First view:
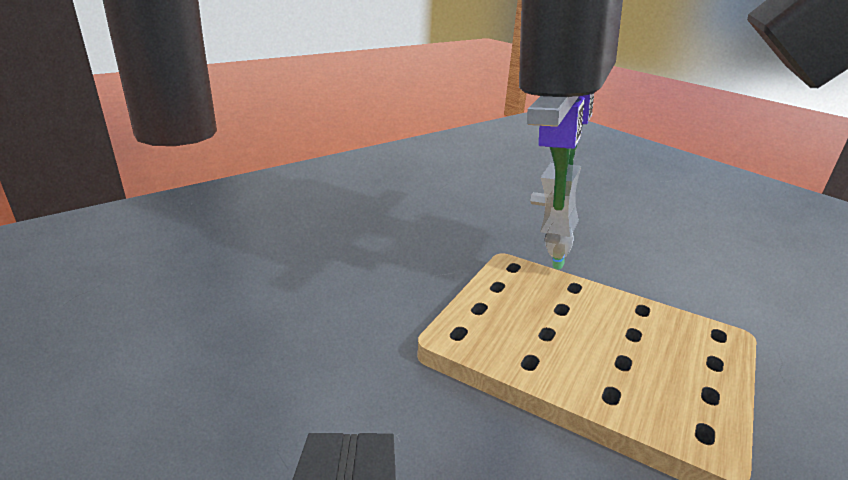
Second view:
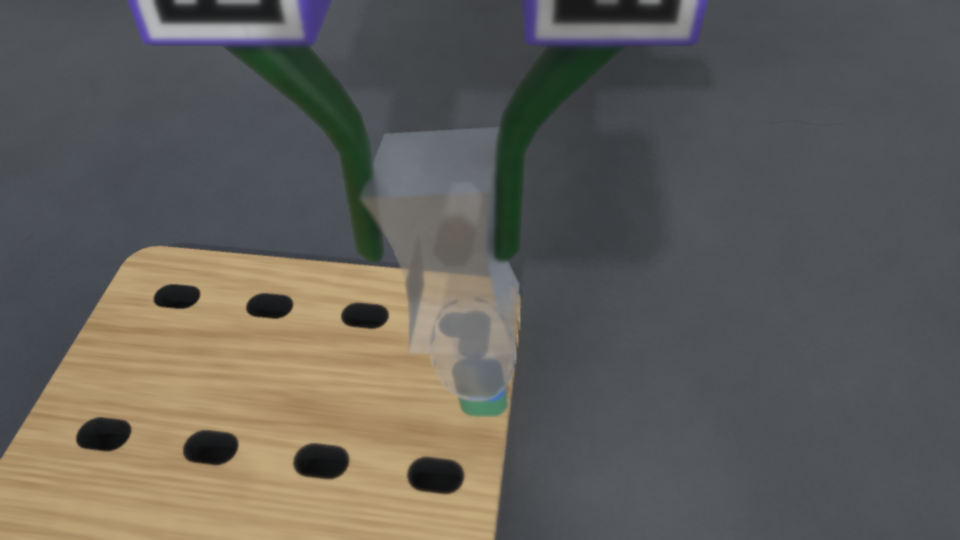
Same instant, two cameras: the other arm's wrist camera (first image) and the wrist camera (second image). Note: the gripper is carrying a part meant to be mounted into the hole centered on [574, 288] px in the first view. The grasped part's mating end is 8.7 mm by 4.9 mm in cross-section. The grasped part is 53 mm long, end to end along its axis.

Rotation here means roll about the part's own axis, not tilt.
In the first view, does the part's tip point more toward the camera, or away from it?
away
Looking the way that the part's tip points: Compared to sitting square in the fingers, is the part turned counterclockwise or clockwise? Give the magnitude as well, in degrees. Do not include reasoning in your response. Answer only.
clockwise, 6°
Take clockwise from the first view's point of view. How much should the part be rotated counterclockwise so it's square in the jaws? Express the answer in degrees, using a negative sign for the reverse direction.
6
